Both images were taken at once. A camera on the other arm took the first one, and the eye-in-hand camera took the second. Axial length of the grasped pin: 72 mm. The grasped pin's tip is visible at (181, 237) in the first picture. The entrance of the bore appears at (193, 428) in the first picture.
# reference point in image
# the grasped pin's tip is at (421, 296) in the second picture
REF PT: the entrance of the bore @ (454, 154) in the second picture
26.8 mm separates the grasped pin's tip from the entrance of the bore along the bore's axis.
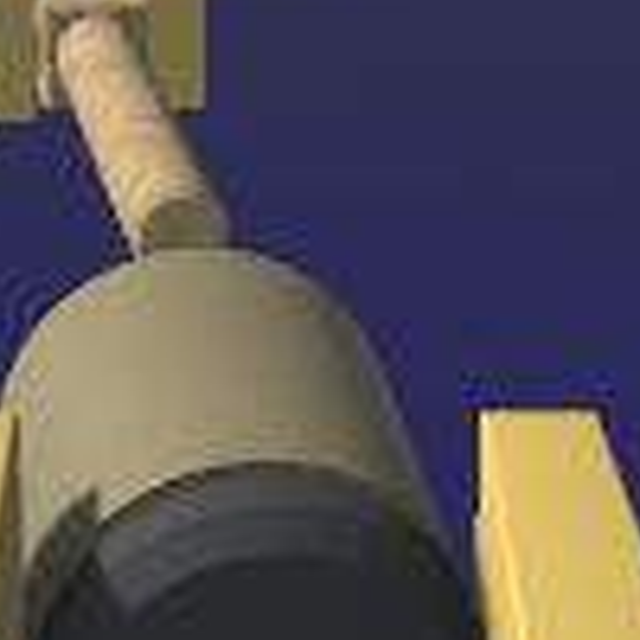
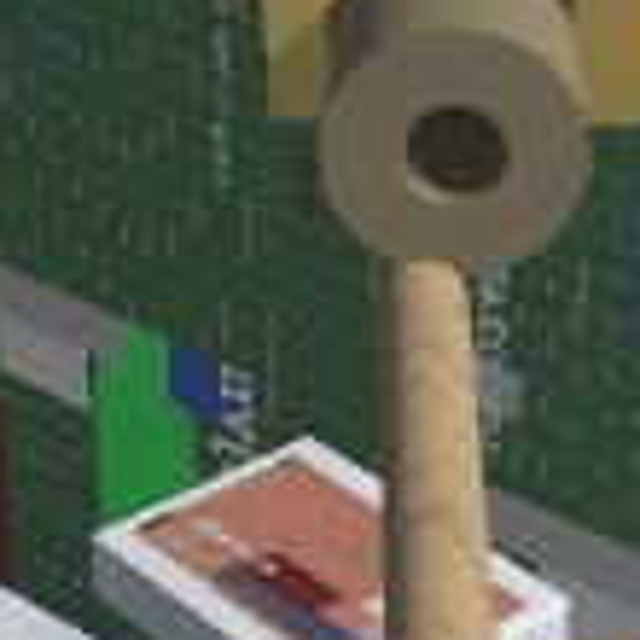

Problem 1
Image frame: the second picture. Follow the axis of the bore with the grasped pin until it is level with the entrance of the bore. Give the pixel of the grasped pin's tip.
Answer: (425, 156)
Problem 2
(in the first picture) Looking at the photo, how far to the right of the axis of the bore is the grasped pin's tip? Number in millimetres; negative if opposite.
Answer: +2.4
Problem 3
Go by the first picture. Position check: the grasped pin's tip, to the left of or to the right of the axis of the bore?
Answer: Right
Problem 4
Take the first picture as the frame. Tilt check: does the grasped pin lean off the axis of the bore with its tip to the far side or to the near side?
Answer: Near side
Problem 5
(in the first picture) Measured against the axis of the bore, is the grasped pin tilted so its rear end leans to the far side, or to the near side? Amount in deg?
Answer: 5° to the far side
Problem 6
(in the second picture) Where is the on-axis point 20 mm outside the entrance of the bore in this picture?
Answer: (454, 255)
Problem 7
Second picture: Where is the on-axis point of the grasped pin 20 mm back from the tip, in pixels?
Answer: (430, 450)
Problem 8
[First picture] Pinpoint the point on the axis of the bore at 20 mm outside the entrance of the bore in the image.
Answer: (156, 281)
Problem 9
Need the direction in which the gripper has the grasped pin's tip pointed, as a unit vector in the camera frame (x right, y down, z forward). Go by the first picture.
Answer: [0.17, 0.19, -0.97]
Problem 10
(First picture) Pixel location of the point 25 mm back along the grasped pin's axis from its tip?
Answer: (132, 131)
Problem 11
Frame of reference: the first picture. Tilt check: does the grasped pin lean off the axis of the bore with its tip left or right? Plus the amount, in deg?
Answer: 3° right
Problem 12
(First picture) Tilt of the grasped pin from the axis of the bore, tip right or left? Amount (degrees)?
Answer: 3° right
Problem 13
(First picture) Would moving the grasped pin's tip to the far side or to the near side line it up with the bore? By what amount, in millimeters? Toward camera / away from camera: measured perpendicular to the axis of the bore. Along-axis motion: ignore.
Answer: 0.7 mm to the near side
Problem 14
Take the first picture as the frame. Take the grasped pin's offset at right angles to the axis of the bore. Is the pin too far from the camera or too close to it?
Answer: Too far from the camera, by 0.7 mm.
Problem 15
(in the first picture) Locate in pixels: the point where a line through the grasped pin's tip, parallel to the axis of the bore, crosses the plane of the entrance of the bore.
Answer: (234, 427)
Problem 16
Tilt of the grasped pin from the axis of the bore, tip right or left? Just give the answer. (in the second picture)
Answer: Left
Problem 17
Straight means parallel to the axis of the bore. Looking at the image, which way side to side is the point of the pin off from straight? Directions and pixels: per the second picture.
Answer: Left
